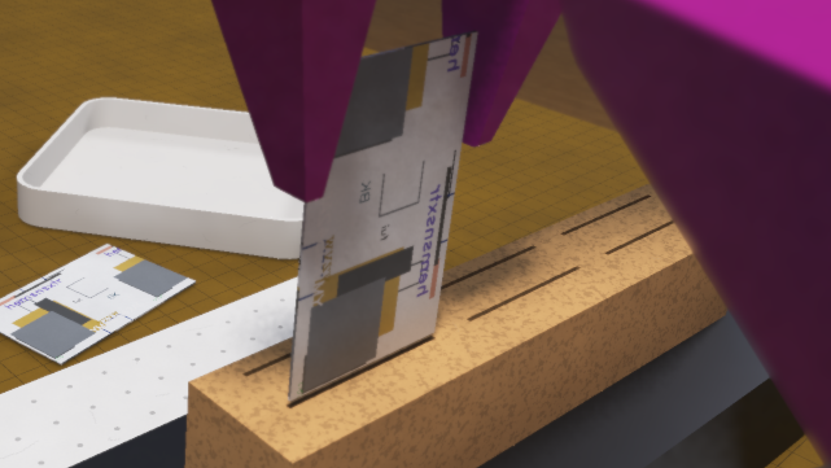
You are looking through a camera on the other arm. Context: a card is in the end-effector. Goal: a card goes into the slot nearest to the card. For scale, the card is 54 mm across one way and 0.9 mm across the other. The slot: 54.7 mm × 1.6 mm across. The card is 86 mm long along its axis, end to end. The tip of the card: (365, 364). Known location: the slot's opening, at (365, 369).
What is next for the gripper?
It's lined up and straight, so guide it straight in.
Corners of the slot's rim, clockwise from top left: (288, 404), (429, 336), (434, 339), (292, 407)
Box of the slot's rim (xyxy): [288, 336, 434, 407]
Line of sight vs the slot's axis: 56.4°
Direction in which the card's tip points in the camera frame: [-0.04, 0.92, 0.40]
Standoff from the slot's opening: 2 mm
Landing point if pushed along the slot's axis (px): (364, 369)
